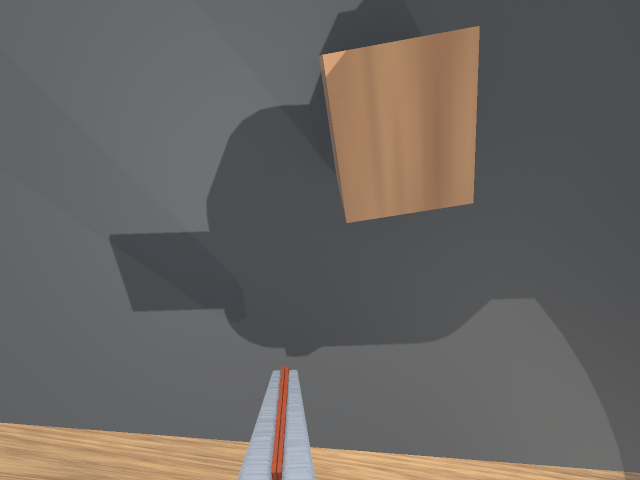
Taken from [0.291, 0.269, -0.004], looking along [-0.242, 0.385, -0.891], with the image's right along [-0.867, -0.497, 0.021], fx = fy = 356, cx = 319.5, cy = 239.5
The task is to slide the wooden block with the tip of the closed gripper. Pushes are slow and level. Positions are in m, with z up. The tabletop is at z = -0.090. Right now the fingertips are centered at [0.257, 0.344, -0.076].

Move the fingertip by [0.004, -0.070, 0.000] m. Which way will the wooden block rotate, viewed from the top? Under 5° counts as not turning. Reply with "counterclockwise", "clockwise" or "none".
counterclockwise

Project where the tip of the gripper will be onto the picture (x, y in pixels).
[427, 167]

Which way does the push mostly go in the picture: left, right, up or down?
up

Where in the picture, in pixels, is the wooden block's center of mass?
[388, 121]
